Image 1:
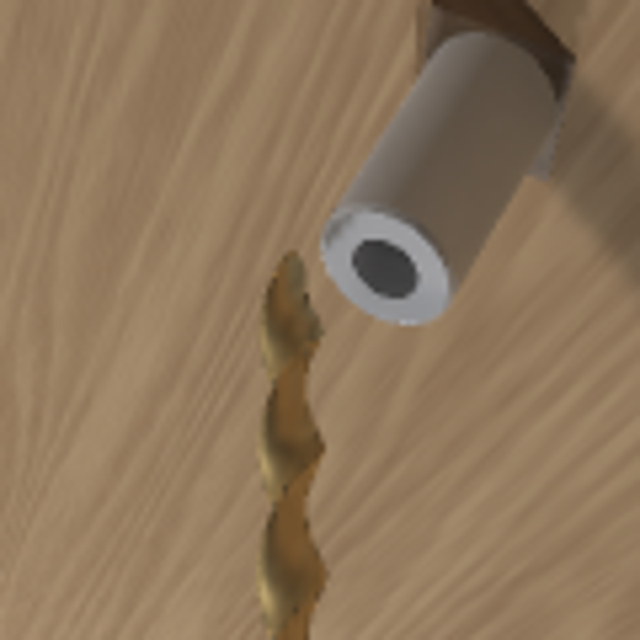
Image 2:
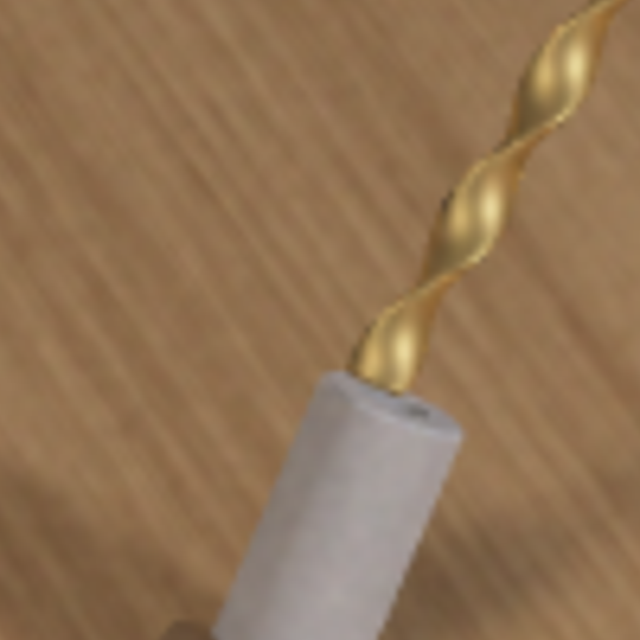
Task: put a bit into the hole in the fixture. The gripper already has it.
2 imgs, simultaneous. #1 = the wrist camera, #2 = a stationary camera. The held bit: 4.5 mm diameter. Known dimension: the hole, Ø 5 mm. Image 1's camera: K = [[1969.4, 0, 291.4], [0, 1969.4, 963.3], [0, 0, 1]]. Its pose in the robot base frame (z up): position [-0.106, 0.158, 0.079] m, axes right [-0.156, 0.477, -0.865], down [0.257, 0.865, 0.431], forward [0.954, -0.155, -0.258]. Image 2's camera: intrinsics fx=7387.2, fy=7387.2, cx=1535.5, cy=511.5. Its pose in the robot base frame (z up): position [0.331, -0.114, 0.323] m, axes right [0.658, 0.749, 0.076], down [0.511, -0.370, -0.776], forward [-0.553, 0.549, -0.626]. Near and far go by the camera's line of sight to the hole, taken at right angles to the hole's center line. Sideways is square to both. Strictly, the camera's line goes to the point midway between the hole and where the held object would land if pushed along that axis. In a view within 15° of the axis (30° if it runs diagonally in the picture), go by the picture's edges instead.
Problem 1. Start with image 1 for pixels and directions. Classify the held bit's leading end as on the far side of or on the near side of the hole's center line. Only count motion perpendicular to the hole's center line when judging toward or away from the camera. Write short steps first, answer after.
Image 1: leading end at (291, 277), hole at (385, 269)
Image 2: leading end at (372, 383), hole at (393, 401)
Let g be the gap along the axis, d the offset away from image 1's camera, and s the offset to the right in image 1
s ≈ -5.1 mm
In image 1 it looks 3.9 mm out along the axis: 0.74 g + 0.67 d + 0.02 s = 3.9
In image 2 it looks 0.6 mm out along the axis: 0.98 g - 0.15 d + 0.11 s = 0.6
Solving: g = 1.8 mm, d = 4.0 mm
Final answer: Far side
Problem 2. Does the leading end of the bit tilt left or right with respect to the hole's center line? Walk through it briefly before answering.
Leading end at (291, 277)
30 mm back along its center line: (291, 601)
If it were straight, that would be at (90, 592)
The difference has a component of 173.8 px right
At about 16.18 px/mm, that's 173.8 / 16.18 = 10.7 mm
Its rear end leans asin(10.7 / 30) = 21° that way, so its leading end points left
Final answer: Left
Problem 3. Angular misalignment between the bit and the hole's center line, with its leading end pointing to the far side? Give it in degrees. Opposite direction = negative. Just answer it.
15
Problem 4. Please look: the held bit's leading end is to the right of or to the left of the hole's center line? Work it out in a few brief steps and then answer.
Leading end at (291, 277), hole at (385, 269)
Gap along the axis ≈ 1.8 mm
Pushed straight in, it lands at (302, 260)
Its miss has a component of 74.7 px left
Scale that way ≈ 14.66 px/mm
Offset = 74.7 / 14.66 = 5.1 mm
Final answer: Left
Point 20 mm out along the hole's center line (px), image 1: (258, 475)
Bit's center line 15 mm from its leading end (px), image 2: (489, 192)
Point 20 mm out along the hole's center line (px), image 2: (511, 124)
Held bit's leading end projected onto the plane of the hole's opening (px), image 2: (362, 408)
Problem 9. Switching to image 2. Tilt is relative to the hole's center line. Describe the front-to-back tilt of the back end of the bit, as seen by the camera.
Leaning away from the camera
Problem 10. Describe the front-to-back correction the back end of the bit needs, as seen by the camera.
Leaning toward the camera
